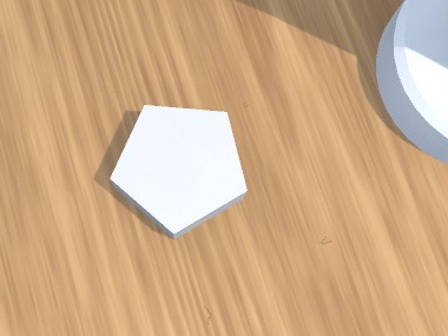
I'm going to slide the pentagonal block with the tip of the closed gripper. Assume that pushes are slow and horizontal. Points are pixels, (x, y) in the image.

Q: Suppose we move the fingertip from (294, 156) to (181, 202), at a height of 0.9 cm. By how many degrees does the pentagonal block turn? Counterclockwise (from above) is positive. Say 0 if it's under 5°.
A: -41

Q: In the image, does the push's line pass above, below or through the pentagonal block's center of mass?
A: Below it

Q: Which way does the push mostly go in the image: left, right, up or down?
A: left
